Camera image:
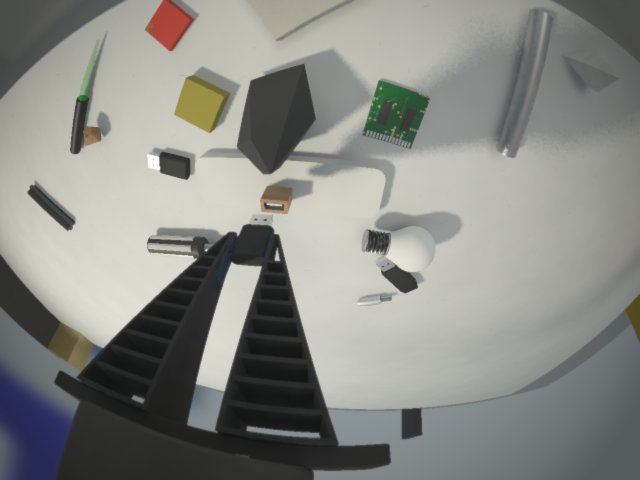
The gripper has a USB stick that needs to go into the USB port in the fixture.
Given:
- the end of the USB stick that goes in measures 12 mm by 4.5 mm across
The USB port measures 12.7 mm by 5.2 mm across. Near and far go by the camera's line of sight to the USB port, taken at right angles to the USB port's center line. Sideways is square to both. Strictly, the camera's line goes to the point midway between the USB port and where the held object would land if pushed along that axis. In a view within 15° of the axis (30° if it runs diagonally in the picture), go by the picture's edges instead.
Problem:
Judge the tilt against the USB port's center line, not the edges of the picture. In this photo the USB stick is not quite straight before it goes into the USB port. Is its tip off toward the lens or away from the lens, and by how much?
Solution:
Away from the lens, 7°
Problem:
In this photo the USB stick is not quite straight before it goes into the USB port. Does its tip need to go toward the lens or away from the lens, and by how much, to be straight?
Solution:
Toward the lens, 7°
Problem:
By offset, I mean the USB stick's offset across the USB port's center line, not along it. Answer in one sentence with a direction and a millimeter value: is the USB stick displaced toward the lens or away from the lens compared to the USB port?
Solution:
It is displaced 2 mm toward the lens.
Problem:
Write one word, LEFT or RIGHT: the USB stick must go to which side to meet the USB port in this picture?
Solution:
RIGHT
